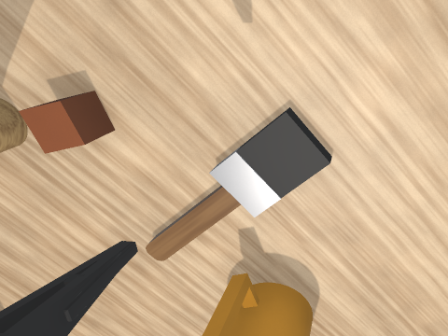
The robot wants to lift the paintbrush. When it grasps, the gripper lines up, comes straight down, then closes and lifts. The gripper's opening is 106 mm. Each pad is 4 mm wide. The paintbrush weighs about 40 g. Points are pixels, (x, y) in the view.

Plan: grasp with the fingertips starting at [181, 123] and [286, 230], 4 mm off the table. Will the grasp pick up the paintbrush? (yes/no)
yes
